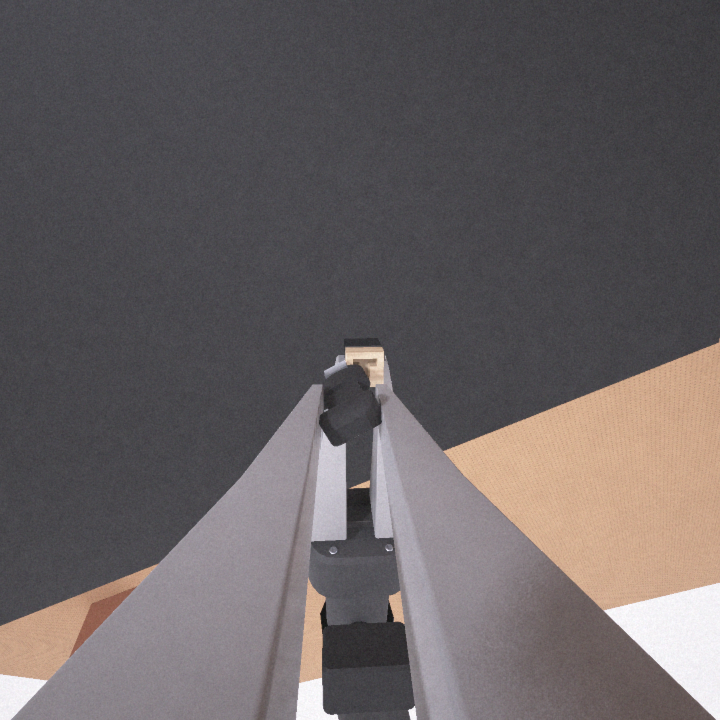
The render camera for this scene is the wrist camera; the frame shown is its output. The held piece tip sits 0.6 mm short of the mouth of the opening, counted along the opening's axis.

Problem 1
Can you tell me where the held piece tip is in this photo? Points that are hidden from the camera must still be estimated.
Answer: [339, 373]
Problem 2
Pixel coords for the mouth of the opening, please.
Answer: [365, 370]
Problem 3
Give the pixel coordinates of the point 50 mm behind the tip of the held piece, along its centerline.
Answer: [353, 424]
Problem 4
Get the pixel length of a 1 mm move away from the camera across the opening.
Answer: 2.0
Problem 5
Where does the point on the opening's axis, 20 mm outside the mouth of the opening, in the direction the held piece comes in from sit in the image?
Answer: [369, 388]
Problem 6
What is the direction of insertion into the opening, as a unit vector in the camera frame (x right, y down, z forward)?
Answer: [-0.05, -0.34, 0.94]
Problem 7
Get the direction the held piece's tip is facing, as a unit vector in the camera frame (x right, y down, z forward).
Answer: [-0.11, -0.28, 0.95]
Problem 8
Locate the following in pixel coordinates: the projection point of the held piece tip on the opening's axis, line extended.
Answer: [365, 370]
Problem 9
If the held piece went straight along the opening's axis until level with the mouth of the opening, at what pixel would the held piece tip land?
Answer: [339, 373]
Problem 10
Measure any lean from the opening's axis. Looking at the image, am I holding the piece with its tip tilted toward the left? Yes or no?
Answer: Yes
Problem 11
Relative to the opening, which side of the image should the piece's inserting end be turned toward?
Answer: Right
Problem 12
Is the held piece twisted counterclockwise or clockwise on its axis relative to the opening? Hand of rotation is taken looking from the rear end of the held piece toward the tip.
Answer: Counterclockwise
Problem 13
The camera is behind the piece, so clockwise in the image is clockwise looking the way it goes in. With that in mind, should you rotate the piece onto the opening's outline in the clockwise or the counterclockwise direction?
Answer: Rotate it in the clockwise direction.
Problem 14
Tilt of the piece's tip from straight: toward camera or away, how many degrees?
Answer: Away, 3°
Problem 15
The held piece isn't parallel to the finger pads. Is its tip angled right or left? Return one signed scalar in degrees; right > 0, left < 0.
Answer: -6
